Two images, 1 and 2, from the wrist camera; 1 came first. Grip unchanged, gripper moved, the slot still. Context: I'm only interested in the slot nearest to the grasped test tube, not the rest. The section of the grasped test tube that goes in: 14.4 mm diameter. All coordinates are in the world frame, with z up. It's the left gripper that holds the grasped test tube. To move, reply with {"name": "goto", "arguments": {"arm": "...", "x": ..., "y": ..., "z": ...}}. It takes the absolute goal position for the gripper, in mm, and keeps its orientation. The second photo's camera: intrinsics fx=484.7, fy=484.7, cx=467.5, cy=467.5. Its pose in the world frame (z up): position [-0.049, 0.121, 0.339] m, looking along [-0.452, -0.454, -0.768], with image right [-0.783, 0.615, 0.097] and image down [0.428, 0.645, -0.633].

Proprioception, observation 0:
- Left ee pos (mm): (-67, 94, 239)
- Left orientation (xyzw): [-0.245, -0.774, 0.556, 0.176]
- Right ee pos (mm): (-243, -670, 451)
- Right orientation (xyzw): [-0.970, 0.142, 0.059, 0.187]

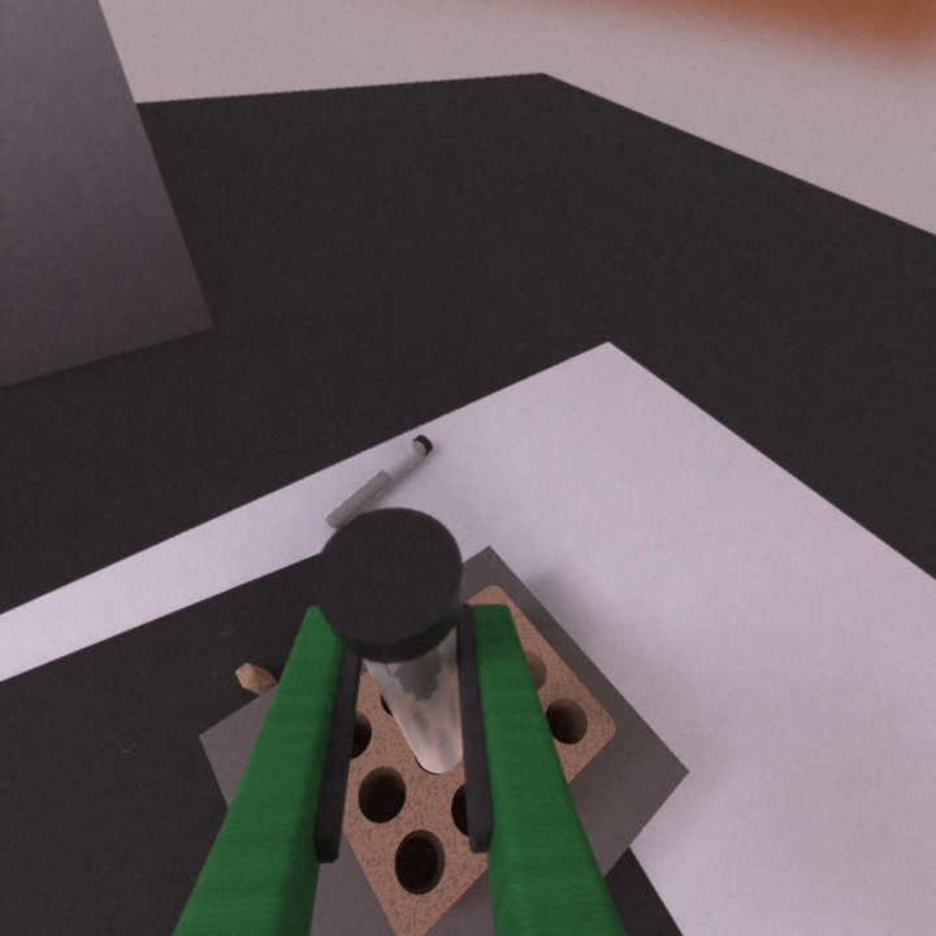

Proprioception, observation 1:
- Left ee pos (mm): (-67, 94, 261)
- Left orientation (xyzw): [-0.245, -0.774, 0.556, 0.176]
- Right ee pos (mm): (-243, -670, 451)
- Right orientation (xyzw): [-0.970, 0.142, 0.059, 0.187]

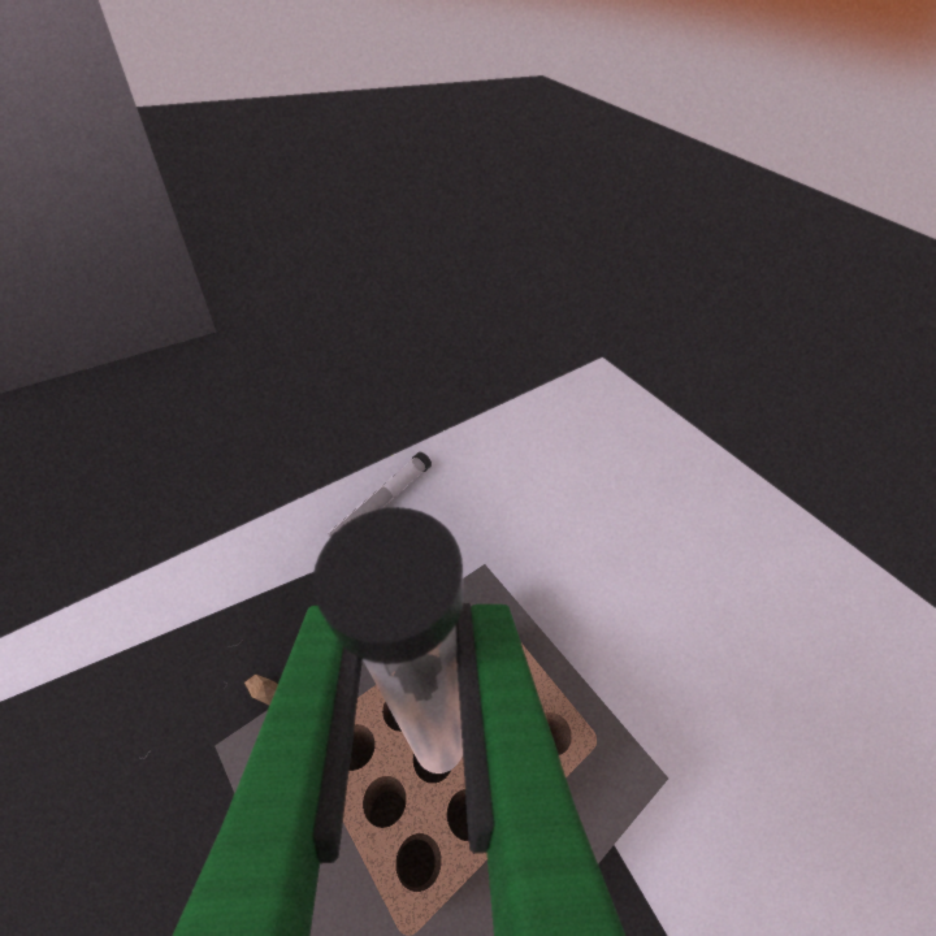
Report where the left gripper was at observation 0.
(-67, 94, 239)
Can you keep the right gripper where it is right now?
{"name": "goto", "arguments": {"arm": "right", "x": -243, "y": -670, "z": 451}}
